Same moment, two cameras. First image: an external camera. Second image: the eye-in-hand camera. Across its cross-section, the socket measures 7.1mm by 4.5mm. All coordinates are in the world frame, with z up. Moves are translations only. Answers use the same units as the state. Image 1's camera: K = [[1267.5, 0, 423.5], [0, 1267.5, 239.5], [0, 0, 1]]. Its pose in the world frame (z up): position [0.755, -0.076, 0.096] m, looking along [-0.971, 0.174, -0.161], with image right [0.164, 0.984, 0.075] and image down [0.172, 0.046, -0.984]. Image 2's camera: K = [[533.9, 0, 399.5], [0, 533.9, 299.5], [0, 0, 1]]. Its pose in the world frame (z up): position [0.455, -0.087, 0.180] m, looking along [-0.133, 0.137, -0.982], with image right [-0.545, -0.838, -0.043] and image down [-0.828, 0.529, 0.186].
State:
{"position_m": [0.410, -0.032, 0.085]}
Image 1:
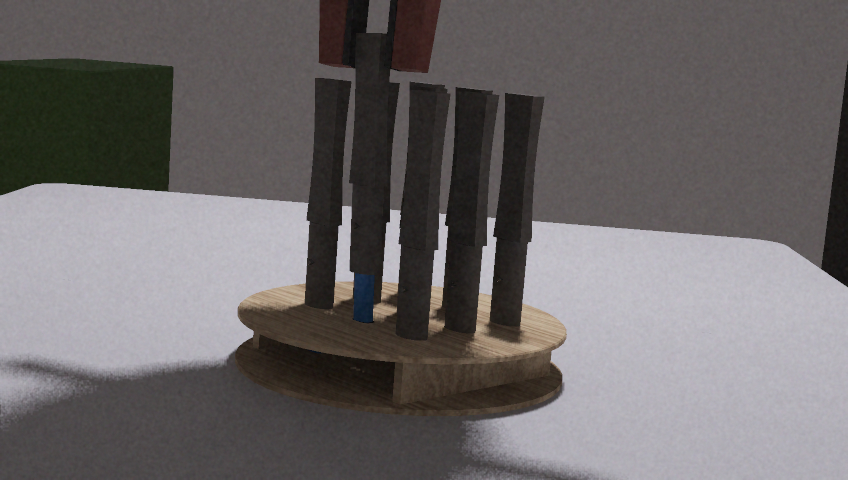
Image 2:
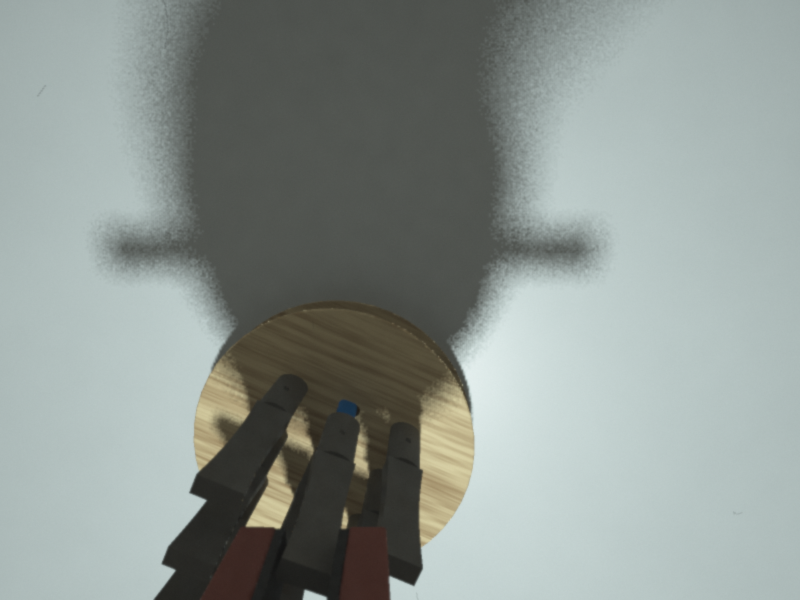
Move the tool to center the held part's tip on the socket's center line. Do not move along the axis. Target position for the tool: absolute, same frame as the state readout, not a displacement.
[0.409, -0.032, 0.085]

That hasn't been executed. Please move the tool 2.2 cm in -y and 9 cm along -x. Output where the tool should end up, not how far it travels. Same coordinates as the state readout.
[0.320, -0.054, 0.085]
